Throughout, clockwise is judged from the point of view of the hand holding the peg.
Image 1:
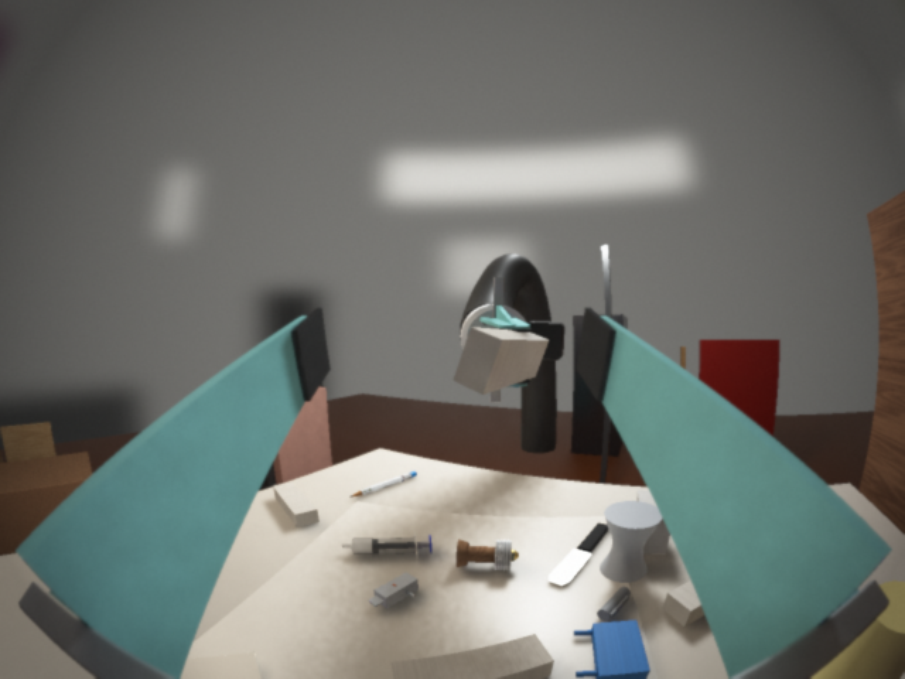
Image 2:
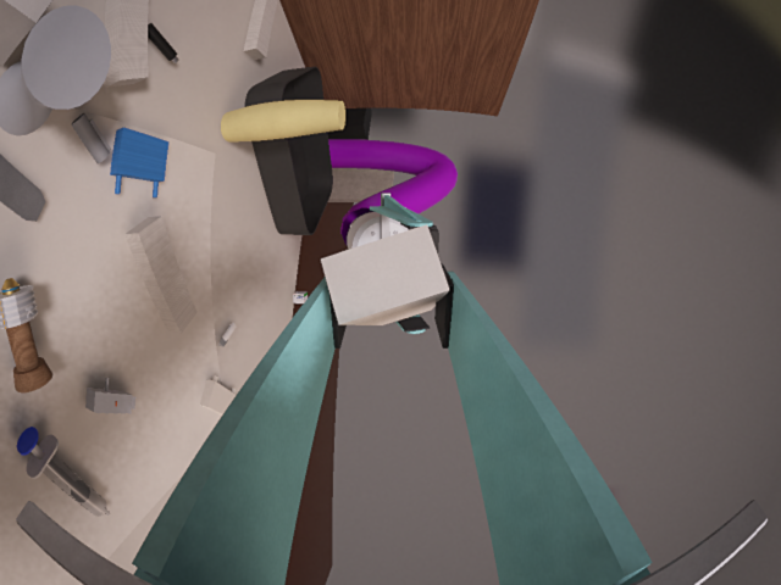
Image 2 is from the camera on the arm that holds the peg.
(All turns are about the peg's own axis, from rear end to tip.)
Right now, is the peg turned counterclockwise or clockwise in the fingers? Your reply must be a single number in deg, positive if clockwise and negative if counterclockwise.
-17
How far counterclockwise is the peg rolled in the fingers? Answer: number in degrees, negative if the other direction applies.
17
